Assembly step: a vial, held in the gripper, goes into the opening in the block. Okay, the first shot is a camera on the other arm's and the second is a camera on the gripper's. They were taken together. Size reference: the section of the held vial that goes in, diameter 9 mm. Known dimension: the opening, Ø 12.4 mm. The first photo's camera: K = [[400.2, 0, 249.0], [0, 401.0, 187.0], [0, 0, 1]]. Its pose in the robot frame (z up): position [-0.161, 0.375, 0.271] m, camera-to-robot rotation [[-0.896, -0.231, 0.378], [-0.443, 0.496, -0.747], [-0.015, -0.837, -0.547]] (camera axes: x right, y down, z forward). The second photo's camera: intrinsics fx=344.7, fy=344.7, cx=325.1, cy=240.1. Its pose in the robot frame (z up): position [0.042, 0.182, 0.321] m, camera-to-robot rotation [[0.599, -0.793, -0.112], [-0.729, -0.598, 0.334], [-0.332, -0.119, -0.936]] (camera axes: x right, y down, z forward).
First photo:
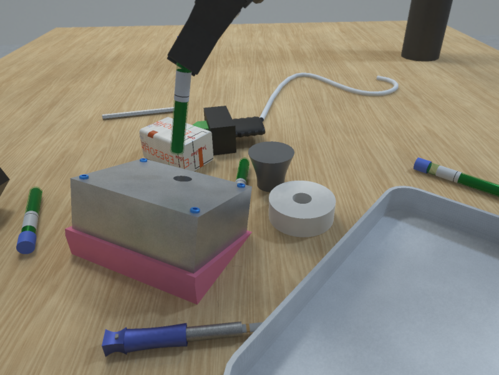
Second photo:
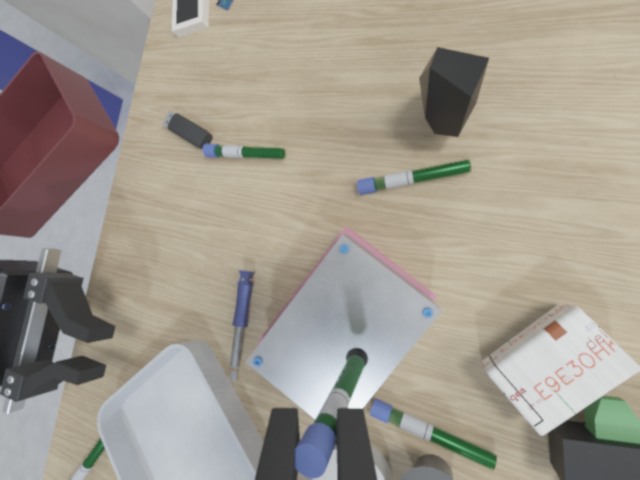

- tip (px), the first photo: [176, 152]
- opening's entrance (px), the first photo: [182, 178]
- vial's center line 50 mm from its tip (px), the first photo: [183, 74]
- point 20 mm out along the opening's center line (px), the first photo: [184, 149]
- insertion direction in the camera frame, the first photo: [-0.11, 0.94, 0.32]
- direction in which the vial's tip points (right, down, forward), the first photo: [-0.16, 0.87, 0.46]
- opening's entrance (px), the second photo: [356, 358]
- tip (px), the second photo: [356, 363]
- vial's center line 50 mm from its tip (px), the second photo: [328, 421]
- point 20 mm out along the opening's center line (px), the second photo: [355, 374]
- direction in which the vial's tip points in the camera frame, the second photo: [0.28, -0.07, 0.96]
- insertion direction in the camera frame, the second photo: [0.12, -0.05, 0.99]
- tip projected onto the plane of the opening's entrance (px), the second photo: [356, 350]
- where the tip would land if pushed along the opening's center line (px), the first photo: [175, 178]
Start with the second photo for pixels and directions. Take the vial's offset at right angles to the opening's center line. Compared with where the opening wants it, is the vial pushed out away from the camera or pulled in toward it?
Pulled in
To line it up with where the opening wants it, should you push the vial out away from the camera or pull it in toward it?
Push out
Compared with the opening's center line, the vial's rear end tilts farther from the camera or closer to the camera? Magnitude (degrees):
farther, 2°
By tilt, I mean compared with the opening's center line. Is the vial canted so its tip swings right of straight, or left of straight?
Right
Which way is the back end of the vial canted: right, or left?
It's canted left.
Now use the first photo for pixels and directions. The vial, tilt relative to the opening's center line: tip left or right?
left
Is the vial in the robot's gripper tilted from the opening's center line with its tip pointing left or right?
left
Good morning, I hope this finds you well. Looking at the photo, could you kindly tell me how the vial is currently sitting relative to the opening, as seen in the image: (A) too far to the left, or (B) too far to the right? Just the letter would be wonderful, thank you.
A
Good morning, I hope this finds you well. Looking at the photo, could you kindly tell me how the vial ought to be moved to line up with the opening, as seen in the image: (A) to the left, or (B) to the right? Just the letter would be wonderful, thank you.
B
